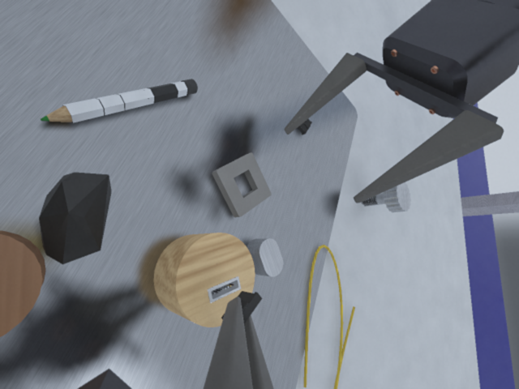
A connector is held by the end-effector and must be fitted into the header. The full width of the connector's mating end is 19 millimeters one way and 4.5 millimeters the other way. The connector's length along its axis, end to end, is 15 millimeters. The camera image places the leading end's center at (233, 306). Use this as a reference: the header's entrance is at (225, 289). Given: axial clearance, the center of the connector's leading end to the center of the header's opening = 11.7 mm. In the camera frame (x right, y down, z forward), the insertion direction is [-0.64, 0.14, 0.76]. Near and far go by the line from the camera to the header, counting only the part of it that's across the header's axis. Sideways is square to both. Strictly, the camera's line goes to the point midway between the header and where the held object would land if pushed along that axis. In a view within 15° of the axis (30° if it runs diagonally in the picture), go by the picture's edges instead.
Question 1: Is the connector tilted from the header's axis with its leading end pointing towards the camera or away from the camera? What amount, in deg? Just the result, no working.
2° away
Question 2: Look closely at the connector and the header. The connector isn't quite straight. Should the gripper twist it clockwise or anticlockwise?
clockwise
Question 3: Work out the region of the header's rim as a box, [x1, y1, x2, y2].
[210, 279, 239, 299]
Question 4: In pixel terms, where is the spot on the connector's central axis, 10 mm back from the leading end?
(243, 309)
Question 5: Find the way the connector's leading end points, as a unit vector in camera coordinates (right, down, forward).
[-0.61, 0.16, 0.77]
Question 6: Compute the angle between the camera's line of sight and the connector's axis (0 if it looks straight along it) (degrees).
34
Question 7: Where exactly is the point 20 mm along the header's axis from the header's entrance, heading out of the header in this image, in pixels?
(244, 293)
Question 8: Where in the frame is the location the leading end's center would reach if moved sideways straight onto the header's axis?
(236, 291)
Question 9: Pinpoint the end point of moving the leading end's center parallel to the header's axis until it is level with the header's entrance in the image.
(222, 302)
